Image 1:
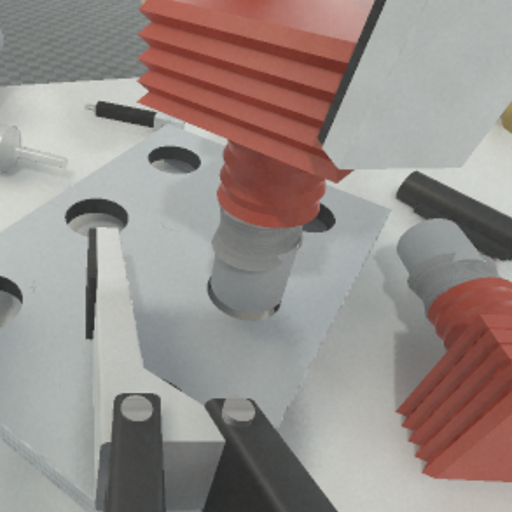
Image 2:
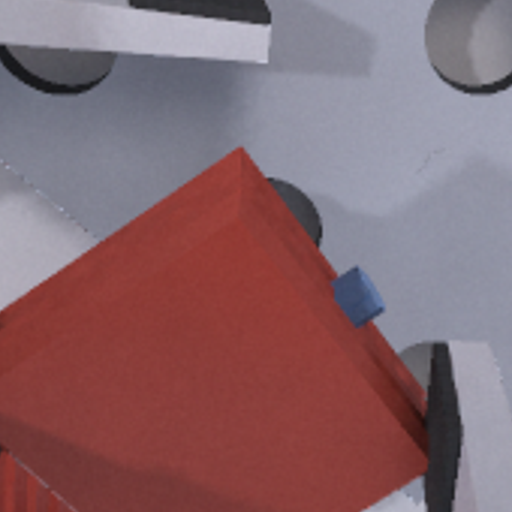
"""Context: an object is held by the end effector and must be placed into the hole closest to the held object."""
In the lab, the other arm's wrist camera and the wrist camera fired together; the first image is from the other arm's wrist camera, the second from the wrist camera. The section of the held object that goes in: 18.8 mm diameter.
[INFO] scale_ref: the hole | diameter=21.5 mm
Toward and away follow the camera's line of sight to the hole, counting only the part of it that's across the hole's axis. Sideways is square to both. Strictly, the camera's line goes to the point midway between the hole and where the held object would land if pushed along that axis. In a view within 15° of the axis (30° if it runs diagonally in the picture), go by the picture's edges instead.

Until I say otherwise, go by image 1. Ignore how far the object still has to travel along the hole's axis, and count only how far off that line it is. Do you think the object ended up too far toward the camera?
Yes
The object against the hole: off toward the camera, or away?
toward the camera
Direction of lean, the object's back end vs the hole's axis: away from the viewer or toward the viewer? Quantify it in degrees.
0°
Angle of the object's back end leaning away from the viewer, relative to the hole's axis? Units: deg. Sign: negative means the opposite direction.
0
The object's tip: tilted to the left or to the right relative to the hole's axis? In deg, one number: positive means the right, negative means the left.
+4
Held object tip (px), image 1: (246, 288)
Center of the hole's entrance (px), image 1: (243, 292)
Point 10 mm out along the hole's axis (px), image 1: (251, 267)
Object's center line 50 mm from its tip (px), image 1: (289, 104)
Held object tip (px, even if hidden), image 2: (224, 229)
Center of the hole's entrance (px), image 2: (266, 230)
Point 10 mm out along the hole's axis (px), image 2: (265, 252)
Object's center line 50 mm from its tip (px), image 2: (216, 361)
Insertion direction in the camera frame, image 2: [-0.12, -0.55, 0.83]
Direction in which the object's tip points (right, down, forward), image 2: [-0.16, -0.50, 0.85]
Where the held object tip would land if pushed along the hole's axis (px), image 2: (227, 209)
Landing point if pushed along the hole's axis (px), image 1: (238, 312)
